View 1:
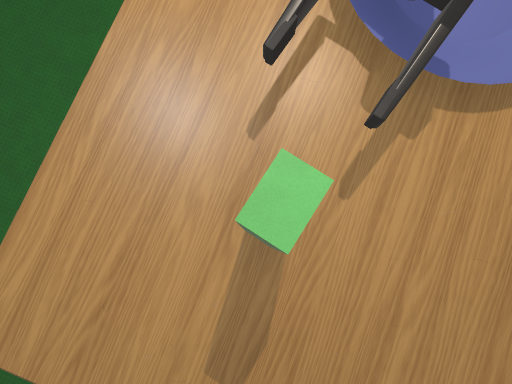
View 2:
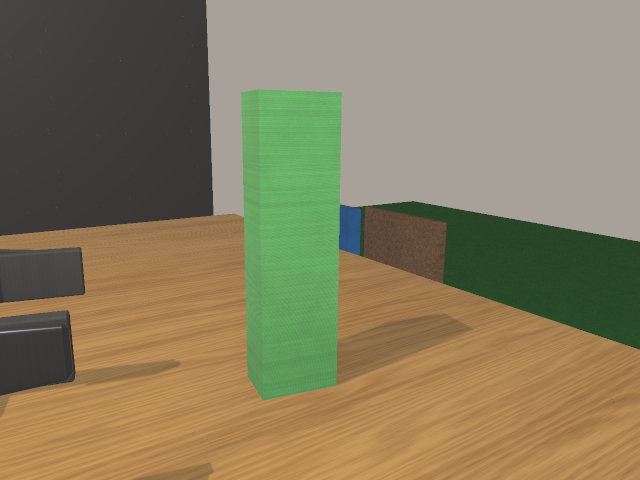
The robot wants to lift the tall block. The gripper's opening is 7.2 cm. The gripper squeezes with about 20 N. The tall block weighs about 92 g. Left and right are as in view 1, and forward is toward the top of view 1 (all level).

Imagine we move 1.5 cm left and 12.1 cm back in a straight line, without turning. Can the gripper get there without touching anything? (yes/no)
no
